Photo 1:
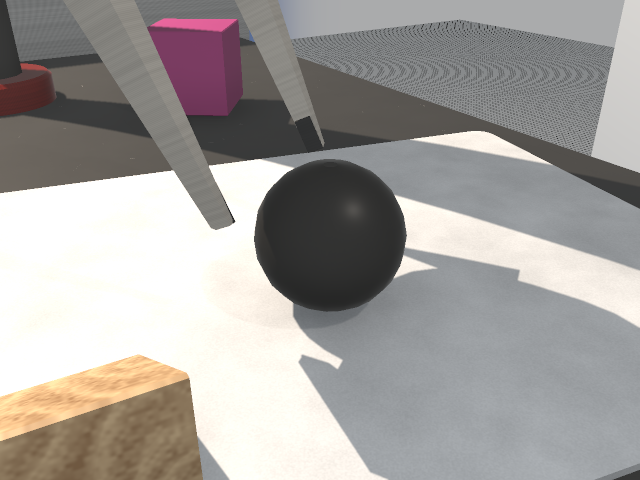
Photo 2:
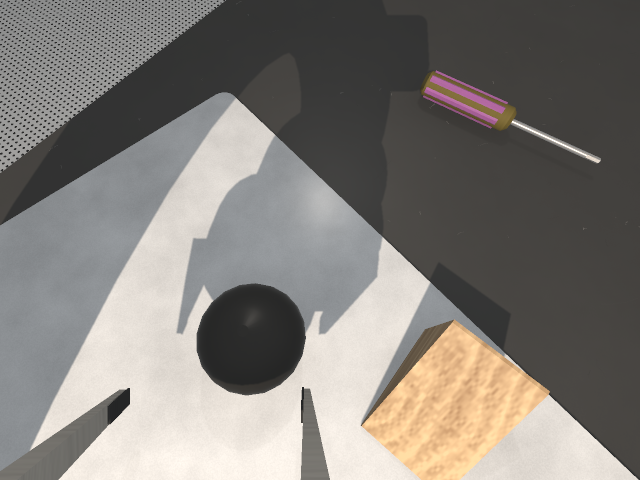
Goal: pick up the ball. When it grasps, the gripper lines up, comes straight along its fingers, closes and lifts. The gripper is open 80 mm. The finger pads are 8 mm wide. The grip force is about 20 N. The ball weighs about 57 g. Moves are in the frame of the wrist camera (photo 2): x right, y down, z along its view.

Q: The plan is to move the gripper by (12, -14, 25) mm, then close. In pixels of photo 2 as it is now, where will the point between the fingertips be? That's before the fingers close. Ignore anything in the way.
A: (253, 348)

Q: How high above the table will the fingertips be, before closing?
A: 23 mm

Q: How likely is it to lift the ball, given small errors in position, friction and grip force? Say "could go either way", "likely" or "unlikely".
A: likely
